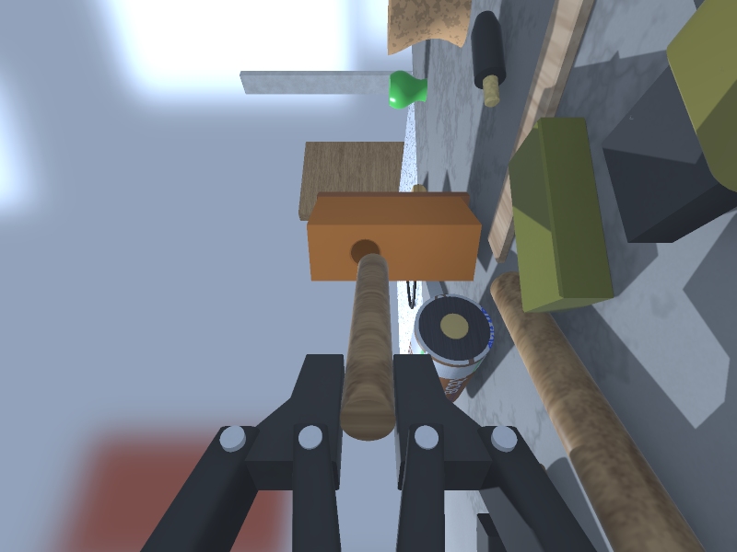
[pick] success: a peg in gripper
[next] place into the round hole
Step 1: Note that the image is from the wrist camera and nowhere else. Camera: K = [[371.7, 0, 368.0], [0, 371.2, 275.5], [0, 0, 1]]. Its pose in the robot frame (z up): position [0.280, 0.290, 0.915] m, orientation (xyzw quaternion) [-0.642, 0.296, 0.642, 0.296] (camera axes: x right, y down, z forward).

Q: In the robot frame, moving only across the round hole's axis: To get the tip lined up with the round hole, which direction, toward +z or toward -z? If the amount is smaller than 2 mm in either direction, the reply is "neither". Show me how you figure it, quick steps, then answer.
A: Move to the right ≈ -3.2 mm, along [0.00, 0.00, -1.00]
Move further from the camera ≈ -0.7 mm, along [-0.98, -0.21, 0.00]
z: -3.2 × -1.0 + -0.7 × 0.0 = 3.2 mm
Answer: +z
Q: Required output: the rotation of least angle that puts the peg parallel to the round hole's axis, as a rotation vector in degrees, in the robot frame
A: [1, 0, -2]
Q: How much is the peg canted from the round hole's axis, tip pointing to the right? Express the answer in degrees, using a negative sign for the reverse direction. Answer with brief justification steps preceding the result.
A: Tip at [373, 267]
50 mm back along its center line: [370, 340]
If it were straight, that would be at [374, 345]
The difference has a component of 4.5 px to the left
At about 3.46 px/mm, that's 4.5 / 3.46 = 1.3 mm
Its rear end leans asin(1.3 / 50) = 1° that way, so its tip points to the right
Answer: 1
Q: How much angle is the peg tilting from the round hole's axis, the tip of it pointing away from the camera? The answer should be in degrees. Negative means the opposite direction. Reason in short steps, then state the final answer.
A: If it were straight, the peg would be seen about 27° from end-on
It's seen about 25° from end-on
Its rear end leans 27 - 25 = 2° nearer to the camera, so its tip points further from the camera
Answer: 2
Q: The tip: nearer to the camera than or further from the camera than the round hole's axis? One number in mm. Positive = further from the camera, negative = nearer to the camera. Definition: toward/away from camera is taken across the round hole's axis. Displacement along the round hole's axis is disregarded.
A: 0.7
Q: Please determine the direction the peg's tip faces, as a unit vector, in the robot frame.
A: [-0.25, 0.97, -0.03]
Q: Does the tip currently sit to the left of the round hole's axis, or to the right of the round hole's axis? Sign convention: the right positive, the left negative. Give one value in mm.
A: 3.2
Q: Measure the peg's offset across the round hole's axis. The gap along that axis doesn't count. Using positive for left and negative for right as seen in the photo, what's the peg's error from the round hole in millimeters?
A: -3.2 mm
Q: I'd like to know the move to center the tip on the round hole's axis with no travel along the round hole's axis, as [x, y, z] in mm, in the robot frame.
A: [0.7, 0.1, 3.2]
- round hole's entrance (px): [365, 253]
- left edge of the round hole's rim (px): [351, 253]
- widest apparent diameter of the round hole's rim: 29 px
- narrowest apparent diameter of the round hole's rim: 26 px
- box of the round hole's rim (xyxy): [351, 240, 379, 266]
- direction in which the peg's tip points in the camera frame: [0.03, -0.44, 0.90]
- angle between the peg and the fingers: 12°
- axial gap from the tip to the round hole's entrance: 11.7 mm
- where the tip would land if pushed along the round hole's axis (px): [372, 255]
